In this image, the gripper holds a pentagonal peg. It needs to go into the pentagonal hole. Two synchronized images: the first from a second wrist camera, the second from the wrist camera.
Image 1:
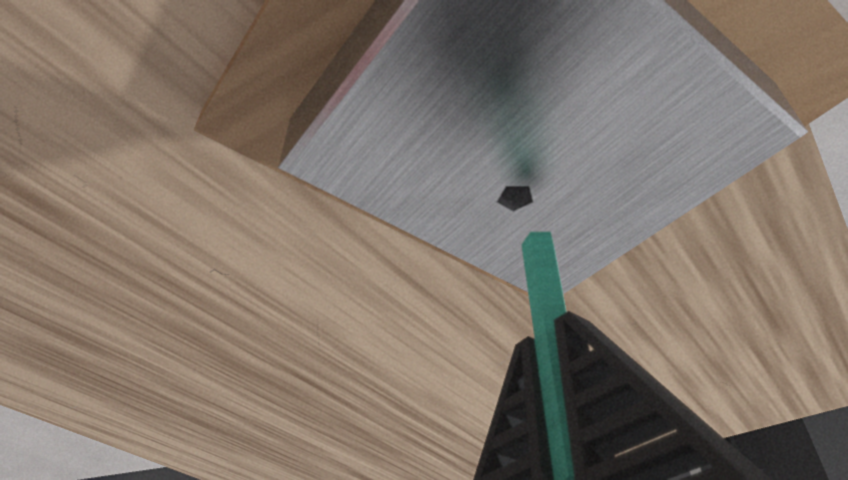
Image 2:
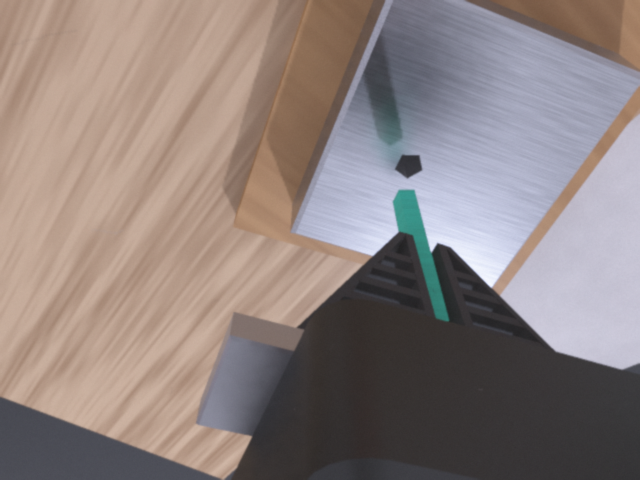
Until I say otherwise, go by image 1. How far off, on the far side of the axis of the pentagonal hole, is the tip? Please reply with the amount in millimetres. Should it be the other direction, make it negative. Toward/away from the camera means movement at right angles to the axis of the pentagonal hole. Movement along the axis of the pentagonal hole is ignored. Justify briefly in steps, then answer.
Image 1: tip at x=538, y=241, pentagonal hole at x=515, y=197
Image 2: tip at x=405, y=198, pentagonal hole at x=409, y=165
Let g be the gap along the axis, d the offset away from image 1's camera, and s the offset to the right in image 1
s ≈ 3.6 mm
In image 1 it looks 10.4 mm out along the axis: 0.7 g + 0.71 d - 0.01 s = 10.4
In image 2 it looks -3.5 mm across the axis (right is positive): -0.98 d + 0.2 s = -3.5
Solving: g = 10.5 mm, d = 4.3 mm
Answer: 4.3

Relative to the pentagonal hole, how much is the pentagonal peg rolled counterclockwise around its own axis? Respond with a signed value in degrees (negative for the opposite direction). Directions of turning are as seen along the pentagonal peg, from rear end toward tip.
0

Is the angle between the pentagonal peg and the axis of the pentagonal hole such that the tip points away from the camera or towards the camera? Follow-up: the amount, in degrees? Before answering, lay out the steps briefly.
Tip at x=538, y=241
30 mm back along its center line: x=557, y=356
If it were straight, that would be at x=557, y=357
The difference has a component of 0.1 px towards the camera
At about 2.69 px/mm, that's 0.1 / 2.69 = 0.0 mm
Its rear end leans asin(0.0 / 30) = 0° that way
Answer: 0 degrees

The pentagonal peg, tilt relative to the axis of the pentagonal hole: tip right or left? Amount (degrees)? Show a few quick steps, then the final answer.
Tip at x=538, y=241
30 mm back along its center line: x=557, y=356
If it were straight, that would be at x=557, y=357
The difference has a component of 0.1 px right
At about 5.27 px/mm, that's 0.1 / 5.27 = 0.0 mm
Its rear end leans asin(0.0 / 30) = 0° that way
Answer: 0 degrees
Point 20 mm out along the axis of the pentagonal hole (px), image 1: x=525, y=264
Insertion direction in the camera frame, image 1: [0.00, -0.74, 0.67]
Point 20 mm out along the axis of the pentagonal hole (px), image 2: x=418, y=200
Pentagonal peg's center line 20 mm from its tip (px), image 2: x=414, y=238
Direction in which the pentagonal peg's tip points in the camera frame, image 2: [0.00, -0.59, 0.80]
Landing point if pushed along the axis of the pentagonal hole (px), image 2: x=401, y=180
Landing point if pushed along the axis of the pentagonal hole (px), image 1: x=532, y=208
